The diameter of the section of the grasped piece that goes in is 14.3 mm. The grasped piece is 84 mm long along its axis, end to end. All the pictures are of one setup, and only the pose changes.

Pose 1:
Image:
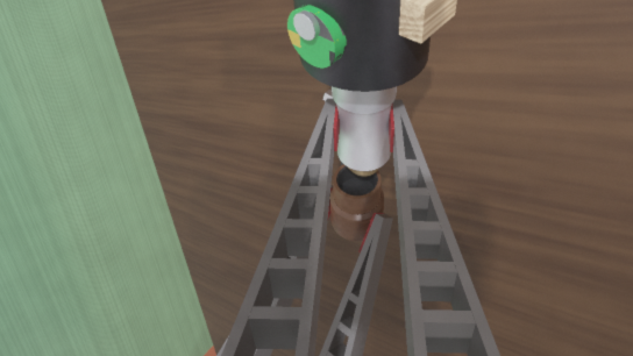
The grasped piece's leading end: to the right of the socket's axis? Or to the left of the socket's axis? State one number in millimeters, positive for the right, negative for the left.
3

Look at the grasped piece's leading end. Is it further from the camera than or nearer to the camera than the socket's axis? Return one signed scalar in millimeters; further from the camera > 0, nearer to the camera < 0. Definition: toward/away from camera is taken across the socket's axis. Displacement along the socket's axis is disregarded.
-1

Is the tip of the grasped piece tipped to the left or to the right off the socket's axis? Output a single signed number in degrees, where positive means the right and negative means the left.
1

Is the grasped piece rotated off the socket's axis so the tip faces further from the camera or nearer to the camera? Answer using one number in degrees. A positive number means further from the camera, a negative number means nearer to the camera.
4
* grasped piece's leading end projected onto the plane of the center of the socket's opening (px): (364, 180)
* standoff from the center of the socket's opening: 9 mm

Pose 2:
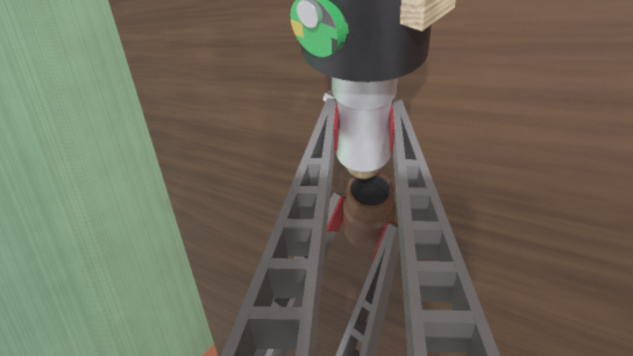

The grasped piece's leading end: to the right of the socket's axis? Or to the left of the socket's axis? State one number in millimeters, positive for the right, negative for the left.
-3

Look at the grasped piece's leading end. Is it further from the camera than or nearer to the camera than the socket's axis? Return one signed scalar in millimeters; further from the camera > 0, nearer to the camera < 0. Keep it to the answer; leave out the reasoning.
-3

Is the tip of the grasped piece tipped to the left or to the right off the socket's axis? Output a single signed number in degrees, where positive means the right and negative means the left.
1

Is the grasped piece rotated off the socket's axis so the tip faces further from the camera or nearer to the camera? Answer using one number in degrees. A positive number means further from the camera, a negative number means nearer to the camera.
0
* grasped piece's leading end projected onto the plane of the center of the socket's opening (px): (362, 195)
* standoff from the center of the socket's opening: 16 mm

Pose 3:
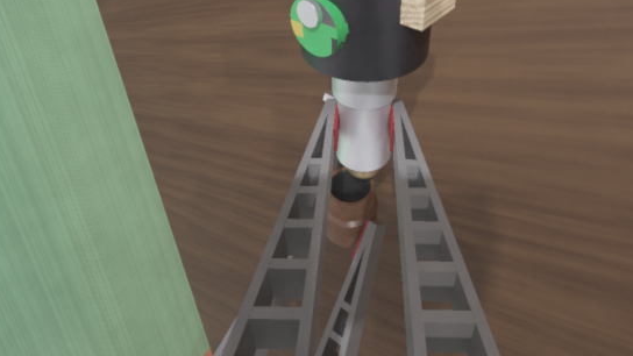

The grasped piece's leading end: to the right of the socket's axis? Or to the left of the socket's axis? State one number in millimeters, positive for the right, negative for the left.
5

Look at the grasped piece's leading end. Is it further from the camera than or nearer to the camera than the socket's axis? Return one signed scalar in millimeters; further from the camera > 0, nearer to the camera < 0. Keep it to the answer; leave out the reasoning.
0

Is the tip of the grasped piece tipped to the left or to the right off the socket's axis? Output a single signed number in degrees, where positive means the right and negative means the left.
0

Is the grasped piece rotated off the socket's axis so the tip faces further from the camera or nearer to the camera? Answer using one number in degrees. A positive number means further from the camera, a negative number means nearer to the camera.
0
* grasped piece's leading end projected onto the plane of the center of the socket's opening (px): (363, 185)
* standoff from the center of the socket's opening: 10 mm

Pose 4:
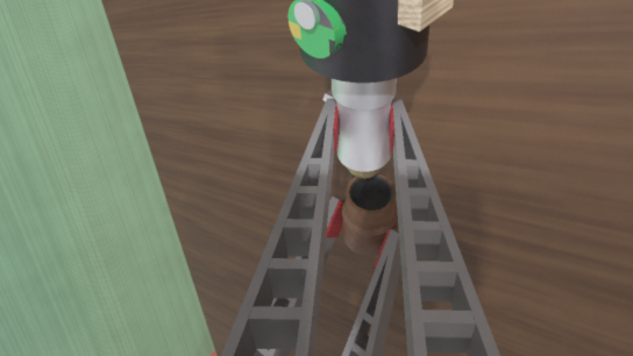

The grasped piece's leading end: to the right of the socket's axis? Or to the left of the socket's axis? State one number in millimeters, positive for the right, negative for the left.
-3

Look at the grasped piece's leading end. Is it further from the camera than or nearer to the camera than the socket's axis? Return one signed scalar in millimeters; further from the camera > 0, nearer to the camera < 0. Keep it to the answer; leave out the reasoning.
5

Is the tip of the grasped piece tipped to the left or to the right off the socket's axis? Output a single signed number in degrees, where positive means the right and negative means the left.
1

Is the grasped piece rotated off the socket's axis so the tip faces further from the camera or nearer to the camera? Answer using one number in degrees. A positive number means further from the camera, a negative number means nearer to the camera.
0
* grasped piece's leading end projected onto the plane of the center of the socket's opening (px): (364, 181)
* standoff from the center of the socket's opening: 8 mm

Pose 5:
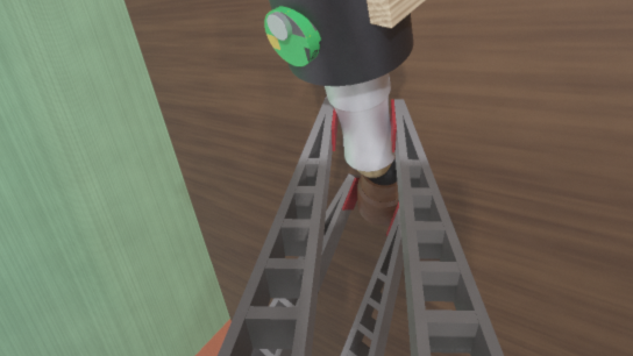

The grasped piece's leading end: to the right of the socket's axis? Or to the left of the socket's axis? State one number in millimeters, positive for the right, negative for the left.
-4

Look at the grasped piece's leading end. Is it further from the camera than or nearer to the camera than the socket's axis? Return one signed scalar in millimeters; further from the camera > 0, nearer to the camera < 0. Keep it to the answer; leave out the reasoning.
-13

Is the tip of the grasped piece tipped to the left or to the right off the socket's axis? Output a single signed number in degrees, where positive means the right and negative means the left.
9

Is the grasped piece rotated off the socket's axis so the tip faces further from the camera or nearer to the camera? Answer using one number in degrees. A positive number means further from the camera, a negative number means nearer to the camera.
0
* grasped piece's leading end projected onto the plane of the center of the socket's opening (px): (373, 196)
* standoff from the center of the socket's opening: 18 mm

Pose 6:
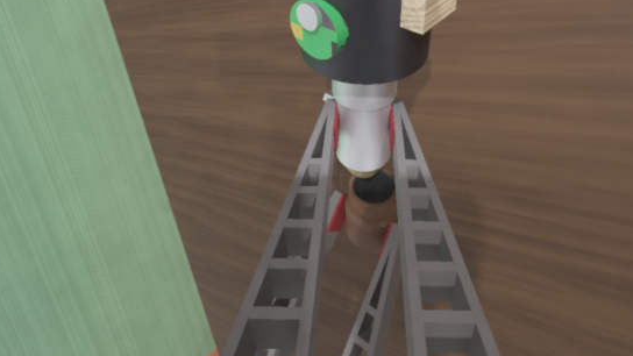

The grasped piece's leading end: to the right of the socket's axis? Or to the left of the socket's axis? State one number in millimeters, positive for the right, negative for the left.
-4

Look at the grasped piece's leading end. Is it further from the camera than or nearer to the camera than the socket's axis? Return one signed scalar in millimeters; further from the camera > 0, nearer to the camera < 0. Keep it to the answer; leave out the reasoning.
4

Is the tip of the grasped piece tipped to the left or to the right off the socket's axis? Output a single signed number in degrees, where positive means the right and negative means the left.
0

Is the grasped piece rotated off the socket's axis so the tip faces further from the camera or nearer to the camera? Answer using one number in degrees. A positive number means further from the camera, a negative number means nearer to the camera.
1
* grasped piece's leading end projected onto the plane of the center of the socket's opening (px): (363, 177)
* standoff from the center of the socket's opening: 6 mm

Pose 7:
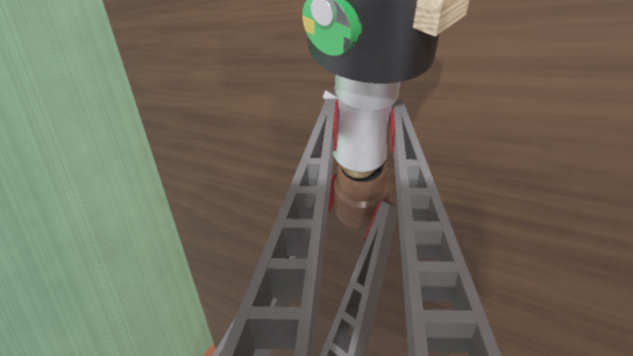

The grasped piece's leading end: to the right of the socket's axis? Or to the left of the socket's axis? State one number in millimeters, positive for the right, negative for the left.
-1

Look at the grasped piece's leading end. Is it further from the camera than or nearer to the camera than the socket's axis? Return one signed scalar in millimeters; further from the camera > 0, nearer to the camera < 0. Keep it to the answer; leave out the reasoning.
-1

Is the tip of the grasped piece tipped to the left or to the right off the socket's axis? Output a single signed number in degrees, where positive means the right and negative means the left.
-4

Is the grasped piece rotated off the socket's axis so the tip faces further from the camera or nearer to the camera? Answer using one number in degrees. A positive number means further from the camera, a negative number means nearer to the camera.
0
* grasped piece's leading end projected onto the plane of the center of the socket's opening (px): (358, 167)
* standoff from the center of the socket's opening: 1 mm

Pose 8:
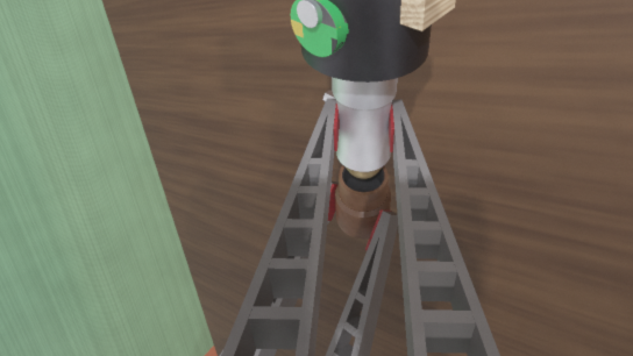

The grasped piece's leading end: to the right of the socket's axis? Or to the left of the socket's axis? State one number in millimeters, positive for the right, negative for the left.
0

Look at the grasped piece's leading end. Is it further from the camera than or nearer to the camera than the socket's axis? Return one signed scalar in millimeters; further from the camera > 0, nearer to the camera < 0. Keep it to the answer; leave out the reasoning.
0

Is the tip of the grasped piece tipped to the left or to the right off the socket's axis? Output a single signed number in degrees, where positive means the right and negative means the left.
0

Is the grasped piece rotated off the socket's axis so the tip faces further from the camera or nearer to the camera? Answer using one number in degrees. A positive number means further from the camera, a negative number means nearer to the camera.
0
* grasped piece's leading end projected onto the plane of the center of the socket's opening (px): (363, 174)
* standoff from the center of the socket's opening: 4 mm
